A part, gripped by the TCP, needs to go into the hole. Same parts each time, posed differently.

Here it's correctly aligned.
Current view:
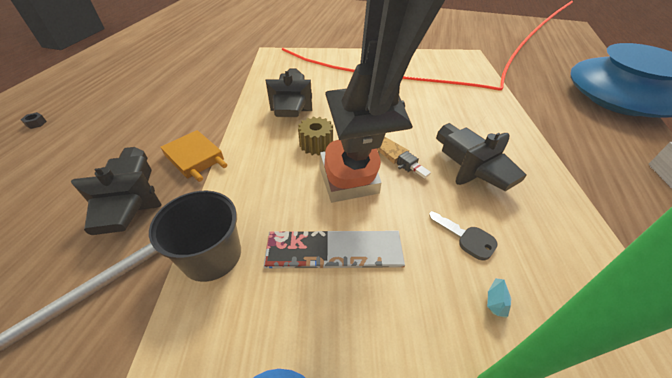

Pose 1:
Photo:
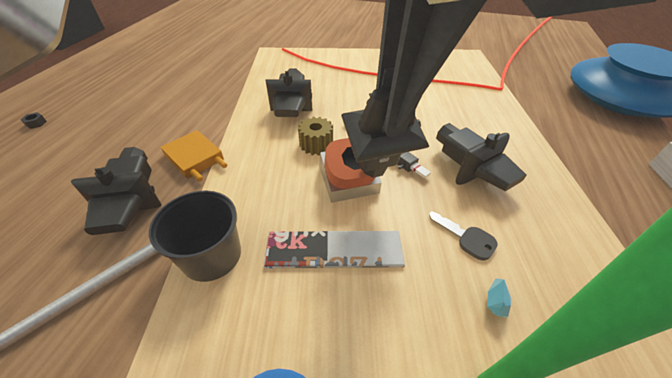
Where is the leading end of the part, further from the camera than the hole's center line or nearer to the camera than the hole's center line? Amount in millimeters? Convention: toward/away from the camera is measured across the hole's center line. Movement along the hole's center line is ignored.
Nearer, 4.5 mm

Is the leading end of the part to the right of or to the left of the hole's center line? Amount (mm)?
Right, 12.6 mm

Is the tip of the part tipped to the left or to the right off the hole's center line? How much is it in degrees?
Right, 3°
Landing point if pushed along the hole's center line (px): (373, 169)
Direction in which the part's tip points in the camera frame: [-0.04, 0.45, 0.89]

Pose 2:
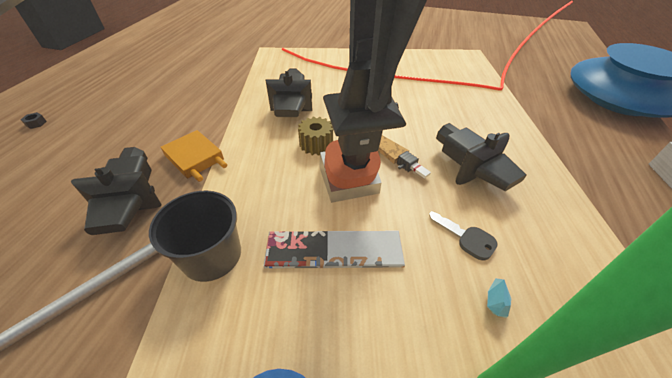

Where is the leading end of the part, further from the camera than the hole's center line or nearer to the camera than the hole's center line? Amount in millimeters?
Nearer, 0.3 mm

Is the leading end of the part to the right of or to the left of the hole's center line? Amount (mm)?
Right, 0.3 mm

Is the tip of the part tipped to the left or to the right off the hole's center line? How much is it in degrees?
Right, 4°

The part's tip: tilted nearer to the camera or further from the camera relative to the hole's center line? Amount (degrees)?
Nearer, 9°
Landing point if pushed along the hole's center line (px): (356, 158)
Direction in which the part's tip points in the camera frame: [-0.05, 0.59, 0.80]

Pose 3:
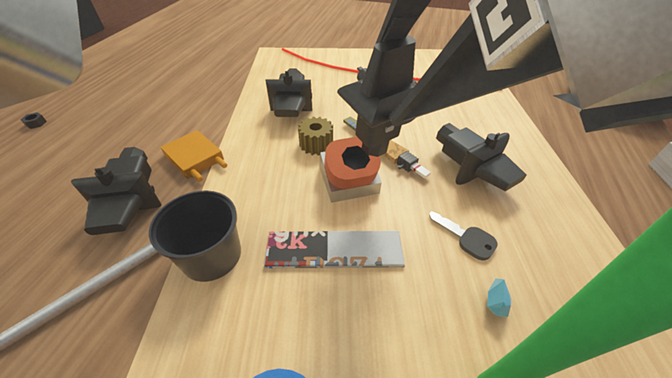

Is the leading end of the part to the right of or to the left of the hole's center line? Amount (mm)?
Right, 9.2 mm

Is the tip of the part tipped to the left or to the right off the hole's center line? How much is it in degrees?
Right, 5°

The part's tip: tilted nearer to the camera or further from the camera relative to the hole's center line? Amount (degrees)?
Nearer, 9°
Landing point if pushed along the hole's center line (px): (370, 160)
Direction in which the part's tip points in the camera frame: [-0.04, 0.60, 0.80]

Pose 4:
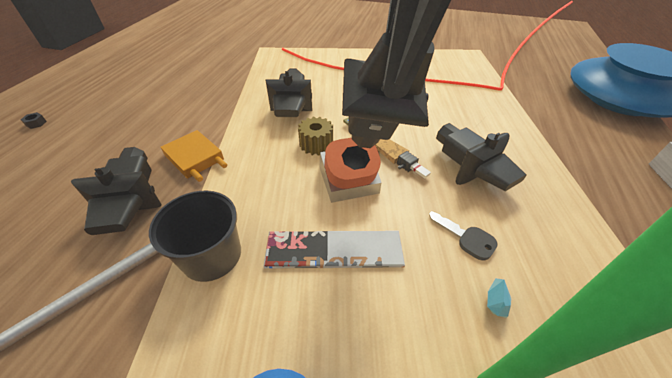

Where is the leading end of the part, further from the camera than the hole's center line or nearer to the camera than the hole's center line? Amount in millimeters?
Nearer, 3.9 mm

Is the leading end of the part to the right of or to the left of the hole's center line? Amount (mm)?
Right, 1.9 mm

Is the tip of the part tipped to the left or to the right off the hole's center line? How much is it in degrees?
Left, 6°

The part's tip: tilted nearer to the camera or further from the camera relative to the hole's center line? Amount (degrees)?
Further, 2°
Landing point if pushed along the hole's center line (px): (357, 163)
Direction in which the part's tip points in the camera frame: [-0.17, 0.39, 0.91]

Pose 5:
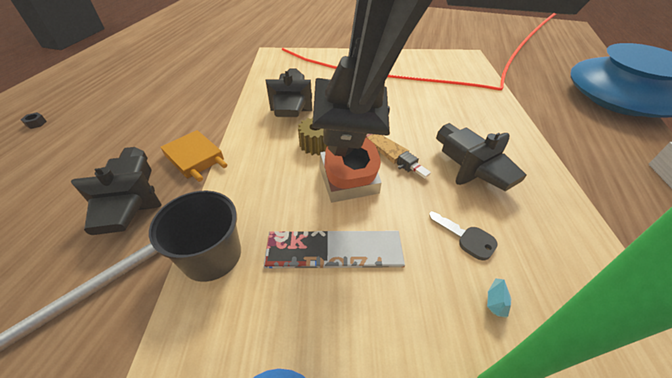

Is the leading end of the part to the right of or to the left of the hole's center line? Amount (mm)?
Left, 11.0 mm

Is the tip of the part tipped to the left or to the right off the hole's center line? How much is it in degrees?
Left, 4°

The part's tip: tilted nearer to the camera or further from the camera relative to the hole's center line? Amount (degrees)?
Further, 1°
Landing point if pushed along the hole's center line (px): (338, 154)
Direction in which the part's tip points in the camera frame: [-0.15, 0.42, 0.89]

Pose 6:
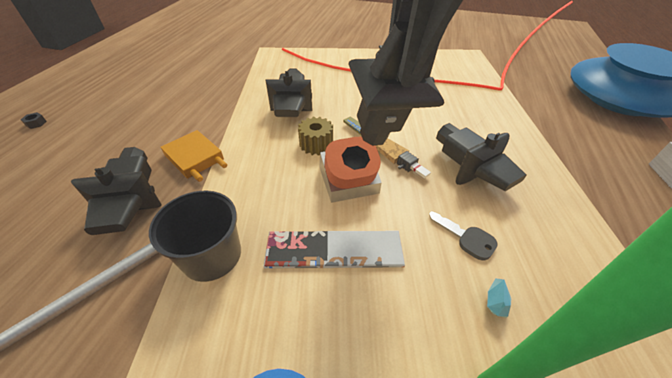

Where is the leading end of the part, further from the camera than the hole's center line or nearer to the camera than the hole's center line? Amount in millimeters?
Nearer, 0.1 mm

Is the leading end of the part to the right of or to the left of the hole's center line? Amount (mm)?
Right, 6.4 mm

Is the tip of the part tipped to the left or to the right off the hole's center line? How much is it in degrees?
Left, 4°

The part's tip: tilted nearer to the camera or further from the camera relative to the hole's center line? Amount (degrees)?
Nearer, 6°
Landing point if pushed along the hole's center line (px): (365, 160)
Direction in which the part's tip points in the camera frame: [-0.18, 0.52, 0.83]

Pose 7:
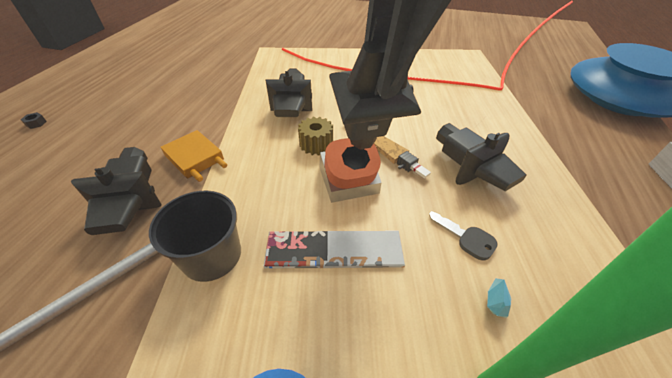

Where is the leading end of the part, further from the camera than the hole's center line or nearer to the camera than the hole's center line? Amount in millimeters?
Further, 1.5 mm

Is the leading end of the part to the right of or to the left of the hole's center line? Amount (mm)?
Right, 0.7 mm

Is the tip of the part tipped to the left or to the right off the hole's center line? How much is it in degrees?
0°

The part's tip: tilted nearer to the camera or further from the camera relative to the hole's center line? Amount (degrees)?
0°
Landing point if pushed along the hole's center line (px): (357, 155)
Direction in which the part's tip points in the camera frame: [-0.09, 0.44, 0.89]
